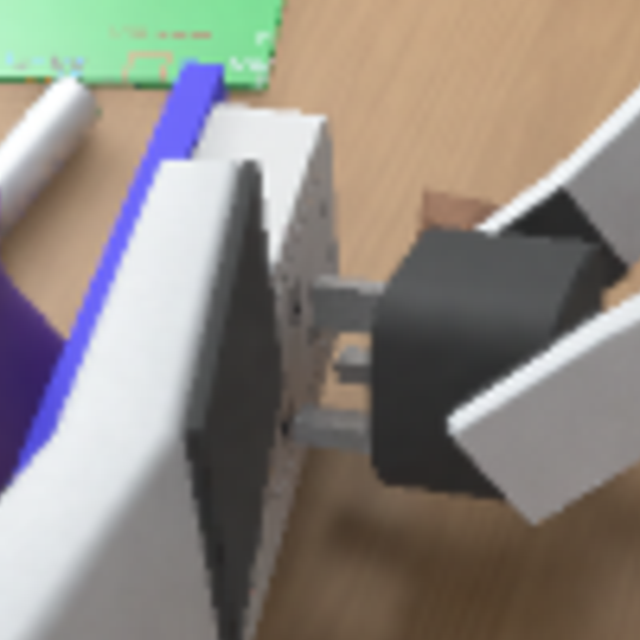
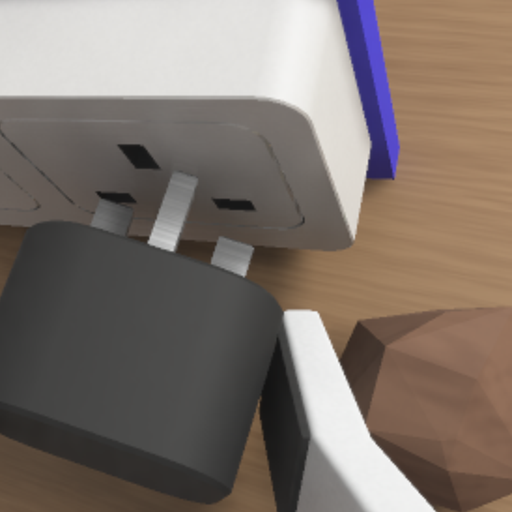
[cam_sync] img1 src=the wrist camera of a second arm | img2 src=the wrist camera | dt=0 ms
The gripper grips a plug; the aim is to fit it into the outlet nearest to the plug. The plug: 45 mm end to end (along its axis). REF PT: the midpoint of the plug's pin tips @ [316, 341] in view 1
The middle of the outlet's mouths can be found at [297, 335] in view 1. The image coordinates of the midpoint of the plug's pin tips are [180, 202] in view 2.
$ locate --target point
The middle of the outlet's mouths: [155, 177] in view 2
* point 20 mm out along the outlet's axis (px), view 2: [128, 293]
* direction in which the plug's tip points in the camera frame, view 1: [-0.97, -0.10, 0.22]
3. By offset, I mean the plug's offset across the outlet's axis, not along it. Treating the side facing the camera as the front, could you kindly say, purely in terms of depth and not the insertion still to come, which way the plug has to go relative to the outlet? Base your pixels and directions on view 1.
Toward the front
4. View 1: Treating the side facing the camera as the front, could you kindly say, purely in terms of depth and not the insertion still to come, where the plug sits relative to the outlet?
Behind it
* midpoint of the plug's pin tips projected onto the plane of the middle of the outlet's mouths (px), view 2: [183, 191]
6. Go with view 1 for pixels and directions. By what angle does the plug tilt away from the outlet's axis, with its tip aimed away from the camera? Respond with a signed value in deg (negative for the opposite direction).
7
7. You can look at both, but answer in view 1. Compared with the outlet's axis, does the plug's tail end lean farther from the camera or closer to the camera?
closer
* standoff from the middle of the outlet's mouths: 2.1 mm
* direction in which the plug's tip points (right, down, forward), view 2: [0.33, -0.91, 0.27]
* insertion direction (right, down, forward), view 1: [-0.99, -0.12, 0.10]
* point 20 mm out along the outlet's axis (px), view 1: [418, 352]
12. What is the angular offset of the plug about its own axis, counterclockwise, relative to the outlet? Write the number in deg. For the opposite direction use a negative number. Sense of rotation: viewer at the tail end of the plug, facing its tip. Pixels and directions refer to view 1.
-22
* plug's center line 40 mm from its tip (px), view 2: [102, 428]
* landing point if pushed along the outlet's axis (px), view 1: [304, 340]
